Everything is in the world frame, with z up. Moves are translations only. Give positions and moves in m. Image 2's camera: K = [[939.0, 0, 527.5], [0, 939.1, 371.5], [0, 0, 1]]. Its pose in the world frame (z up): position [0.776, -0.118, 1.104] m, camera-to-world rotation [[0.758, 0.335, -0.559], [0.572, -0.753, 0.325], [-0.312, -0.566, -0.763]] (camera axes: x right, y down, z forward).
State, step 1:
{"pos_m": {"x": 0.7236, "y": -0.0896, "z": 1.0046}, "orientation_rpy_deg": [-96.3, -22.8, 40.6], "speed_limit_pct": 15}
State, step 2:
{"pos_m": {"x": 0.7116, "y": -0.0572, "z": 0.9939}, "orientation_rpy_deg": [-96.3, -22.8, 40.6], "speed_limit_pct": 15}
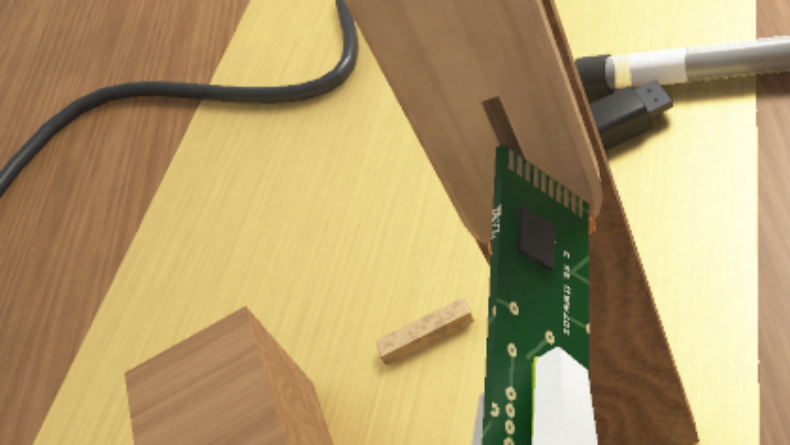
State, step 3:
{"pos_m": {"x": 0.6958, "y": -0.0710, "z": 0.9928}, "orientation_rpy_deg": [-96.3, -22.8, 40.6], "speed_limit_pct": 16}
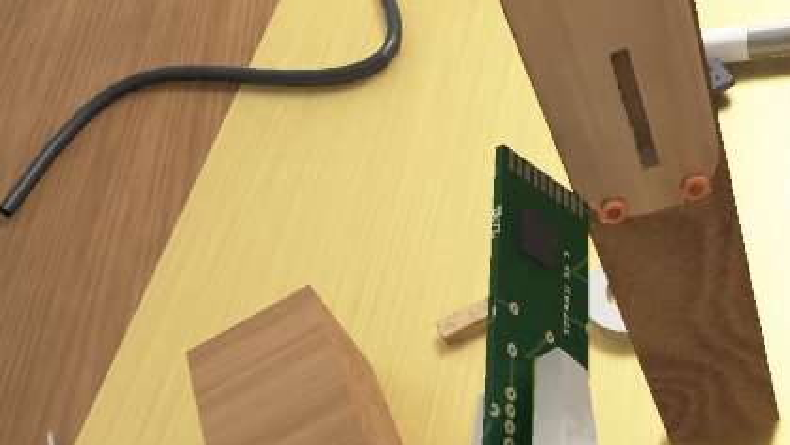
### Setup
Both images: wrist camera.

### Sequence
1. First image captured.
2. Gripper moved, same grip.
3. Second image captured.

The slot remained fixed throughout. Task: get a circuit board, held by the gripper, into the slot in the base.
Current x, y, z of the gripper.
{"x": 0.6958, "y": -0.0710, "z": 0.9928}

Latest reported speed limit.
16%

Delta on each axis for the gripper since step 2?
{"x": -0.0158, "y": -0.0138, "z": -0.0011}
